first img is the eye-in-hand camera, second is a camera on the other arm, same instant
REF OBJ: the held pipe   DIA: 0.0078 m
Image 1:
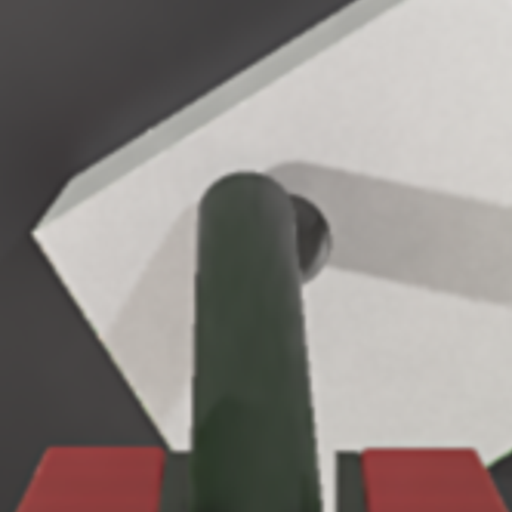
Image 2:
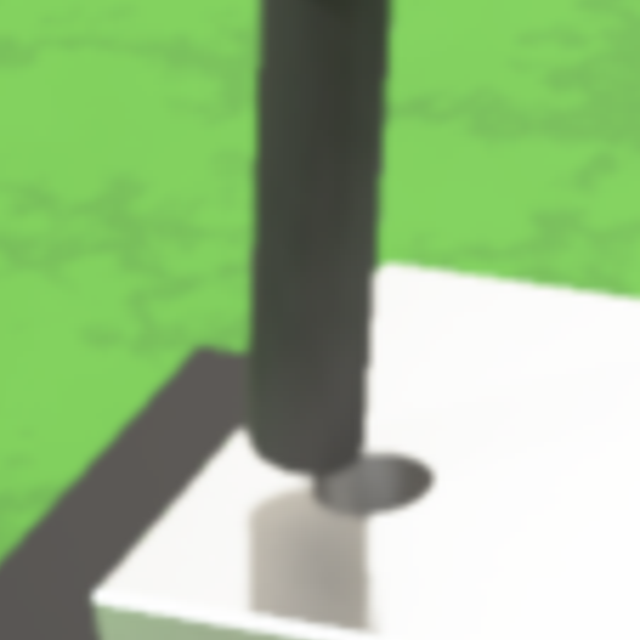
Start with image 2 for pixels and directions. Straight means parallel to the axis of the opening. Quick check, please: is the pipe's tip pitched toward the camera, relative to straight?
No
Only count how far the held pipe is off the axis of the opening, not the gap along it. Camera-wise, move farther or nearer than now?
Nearer
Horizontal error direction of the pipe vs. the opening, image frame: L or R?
L
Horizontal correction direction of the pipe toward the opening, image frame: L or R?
R
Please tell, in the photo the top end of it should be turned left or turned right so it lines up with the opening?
left
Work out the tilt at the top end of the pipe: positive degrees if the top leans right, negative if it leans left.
+8°
